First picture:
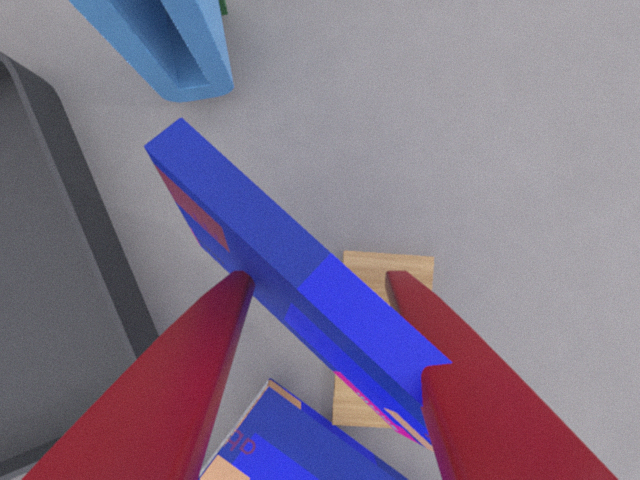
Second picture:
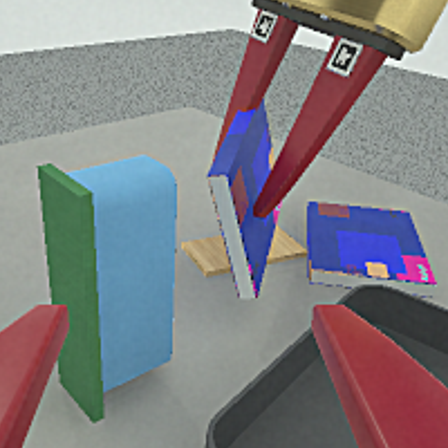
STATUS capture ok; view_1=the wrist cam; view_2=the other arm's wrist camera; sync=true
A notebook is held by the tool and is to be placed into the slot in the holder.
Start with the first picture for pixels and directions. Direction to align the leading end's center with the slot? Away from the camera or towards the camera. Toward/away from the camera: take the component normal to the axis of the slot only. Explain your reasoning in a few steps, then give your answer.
The first picture: leading end at [192, 198], slot at [159, 36]
The second picture: leading end at [233, 241], slot at [155, 264]
Let g be the gap along the axis, d the offset away from the first picture's camera, and s the offset to the right in the first picture
s ≈ 1.1 mm
In the first picture it looks 47.8 mm out along the axis: 0.88 g + 0.48 d = 47.8
In the second picture it looks 2.7 mm across the axis (down is positive): 0.92 d - 0.39 s = 2.7
Solving: g = 52.5 mm, d = 3.4 mm
Answer: Towards
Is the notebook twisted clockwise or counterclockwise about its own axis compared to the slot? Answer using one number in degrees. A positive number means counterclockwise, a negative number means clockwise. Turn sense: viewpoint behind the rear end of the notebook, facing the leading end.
-13
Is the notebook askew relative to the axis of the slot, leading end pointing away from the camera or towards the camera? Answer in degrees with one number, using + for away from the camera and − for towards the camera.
19
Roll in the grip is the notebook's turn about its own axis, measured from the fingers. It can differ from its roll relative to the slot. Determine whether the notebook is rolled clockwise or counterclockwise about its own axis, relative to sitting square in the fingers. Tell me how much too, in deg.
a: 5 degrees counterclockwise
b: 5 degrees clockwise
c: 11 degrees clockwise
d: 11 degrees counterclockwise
c
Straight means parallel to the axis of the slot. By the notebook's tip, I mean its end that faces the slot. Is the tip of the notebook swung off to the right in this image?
No.
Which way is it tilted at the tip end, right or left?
left
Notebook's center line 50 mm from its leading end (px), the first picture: [303, 302]
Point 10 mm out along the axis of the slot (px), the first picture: [164, 66]
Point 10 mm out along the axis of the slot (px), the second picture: [171, 258]
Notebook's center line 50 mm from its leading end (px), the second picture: [249, 194]
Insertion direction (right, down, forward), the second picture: [-0.78, 0.29, -0.55]
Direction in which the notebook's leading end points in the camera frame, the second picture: [-0.25, 0.60, -0.76]
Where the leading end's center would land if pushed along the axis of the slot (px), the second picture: [155, 270]
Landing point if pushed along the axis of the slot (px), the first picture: [163, 41]
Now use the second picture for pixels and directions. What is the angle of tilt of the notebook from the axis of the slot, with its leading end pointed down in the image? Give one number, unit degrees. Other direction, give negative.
28
